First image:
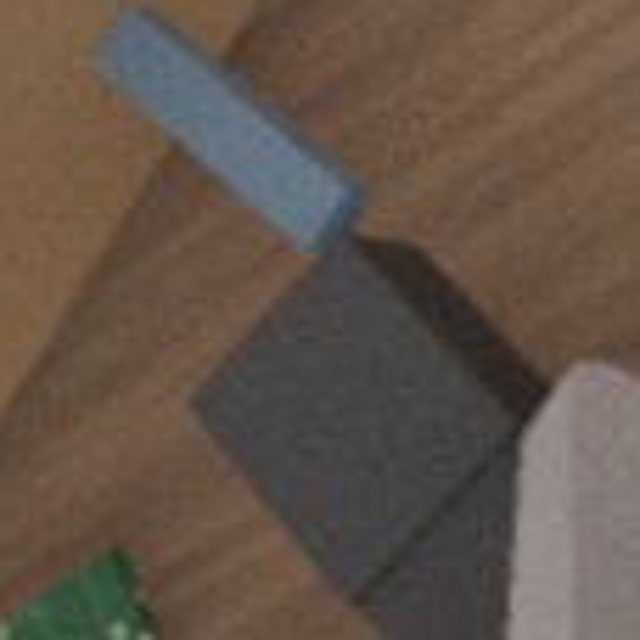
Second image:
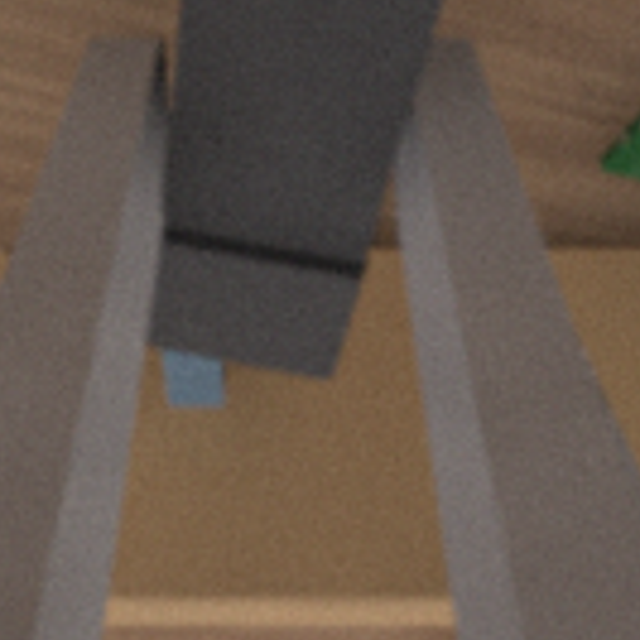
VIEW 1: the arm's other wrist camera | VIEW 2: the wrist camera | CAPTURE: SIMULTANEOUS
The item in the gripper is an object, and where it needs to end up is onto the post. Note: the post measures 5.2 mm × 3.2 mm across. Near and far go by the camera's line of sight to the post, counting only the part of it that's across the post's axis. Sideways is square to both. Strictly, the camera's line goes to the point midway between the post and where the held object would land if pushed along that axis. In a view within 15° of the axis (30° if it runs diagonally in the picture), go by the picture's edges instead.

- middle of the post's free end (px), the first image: (346, 227)
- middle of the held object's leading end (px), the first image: (308, 321)
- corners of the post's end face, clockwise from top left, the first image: (354, 198), (375, 199), (339, 256), (316, 257)
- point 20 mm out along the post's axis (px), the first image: (569, 421)
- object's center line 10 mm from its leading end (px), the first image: (407, 434)
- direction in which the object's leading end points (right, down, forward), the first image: [-0.68, -0.64, 0.37]
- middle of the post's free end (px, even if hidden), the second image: (185, 263)
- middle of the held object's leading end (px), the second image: (250, 281)
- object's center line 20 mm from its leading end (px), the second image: (277, 144)
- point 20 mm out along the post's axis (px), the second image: (172, 129)
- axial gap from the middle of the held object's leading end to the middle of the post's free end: 2.7 mm
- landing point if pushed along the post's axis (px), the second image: (250, 297)
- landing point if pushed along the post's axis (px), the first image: (280, 295)

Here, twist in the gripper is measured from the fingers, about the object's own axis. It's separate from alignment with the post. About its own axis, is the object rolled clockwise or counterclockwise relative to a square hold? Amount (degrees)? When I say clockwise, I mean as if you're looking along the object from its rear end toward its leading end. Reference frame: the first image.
8° clockwise

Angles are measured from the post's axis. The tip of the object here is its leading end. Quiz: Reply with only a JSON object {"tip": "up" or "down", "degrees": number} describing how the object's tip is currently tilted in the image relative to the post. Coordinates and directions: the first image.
{"tip": "up", "degrees": 6}

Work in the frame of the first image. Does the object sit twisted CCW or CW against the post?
It sits twisted 8° CW.

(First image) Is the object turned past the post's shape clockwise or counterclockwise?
clockwise

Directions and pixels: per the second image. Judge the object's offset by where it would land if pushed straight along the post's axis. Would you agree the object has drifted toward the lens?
Yes

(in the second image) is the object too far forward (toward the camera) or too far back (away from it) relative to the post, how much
too far forward, 3.4 mm
